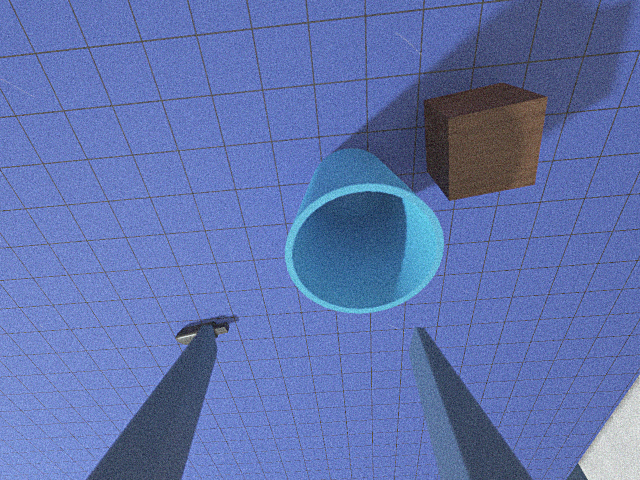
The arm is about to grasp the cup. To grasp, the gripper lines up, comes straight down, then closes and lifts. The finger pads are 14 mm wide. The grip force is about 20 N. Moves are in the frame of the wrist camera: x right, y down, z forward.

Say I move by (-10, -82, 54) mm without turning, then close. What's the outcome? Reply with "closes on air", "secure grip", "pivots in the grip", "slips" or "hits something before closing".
closes on air

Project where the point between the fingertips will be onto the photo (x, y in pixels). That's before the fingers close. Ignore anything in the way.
(295, 136)

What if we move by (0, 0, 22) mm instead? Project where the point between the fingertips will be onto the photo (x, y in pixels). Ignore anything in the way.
(314, 321)

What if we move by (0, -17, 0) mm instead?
(313, 287)

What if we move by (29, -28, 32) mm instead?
(383, 250)

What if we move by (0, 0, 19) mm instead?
(314, 322)

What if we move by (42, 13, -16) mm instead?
(463, 402)

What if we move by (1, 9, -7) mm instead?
(315, 374)
